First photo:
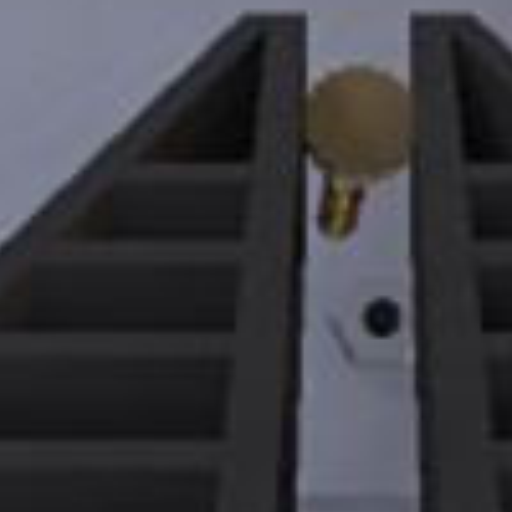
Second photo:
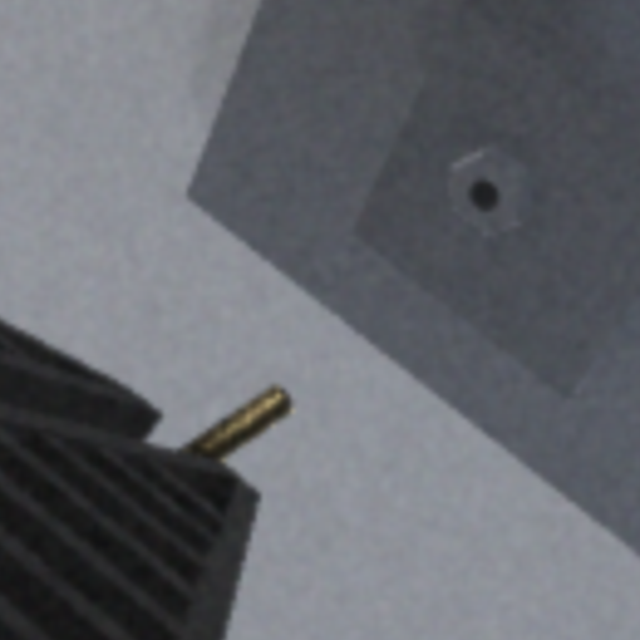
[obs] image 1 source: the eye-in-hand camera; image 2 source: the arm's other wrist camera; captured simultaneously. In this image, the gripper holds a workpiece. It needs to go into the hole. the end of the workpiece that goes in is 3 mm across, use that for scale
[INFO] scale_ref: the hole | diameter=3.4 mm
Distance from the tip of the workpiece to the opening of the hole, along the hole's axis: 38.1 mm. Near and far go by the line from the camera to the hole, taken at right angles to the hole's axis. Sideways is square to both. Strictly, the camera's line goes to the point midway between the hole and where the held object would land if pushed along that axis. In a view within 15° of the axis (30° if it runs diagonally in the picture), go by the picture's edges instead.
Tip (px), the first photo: (336, 220)
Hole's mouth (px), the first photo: (381, 318)
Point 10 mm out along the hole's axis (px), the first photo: (383, 296)
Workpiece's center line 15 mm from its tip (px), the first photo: (352, 155)
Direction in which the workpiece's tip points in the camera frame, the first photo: [-0.08, 0.30, 0.95]
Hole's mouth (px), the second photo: (484, 195)
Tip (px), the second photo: (281, 399)
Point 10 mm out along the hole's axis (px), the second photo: (428, 238)
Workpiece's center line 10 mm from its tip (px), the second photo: (201, 454)
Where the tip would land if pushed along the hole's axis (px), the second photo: (511, 218)
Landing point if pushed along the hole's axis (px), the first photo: (340, 315)
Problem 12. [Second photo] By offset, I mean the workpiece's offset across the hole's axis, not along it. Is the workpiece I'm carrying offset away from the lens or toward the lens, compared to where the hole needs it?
It's offset toward the lens.
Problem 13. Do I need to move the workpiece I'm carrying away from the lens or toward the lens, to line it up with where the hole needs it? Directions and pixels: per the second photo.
I need to move it away from the lens.
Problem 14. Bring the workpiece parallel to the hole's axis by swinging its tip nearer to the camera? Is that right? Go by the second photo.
No
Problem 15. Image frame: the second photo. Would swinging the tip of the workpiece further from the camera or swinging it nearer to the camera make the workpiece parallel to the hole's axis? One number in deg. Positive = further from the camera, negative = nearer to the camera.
5
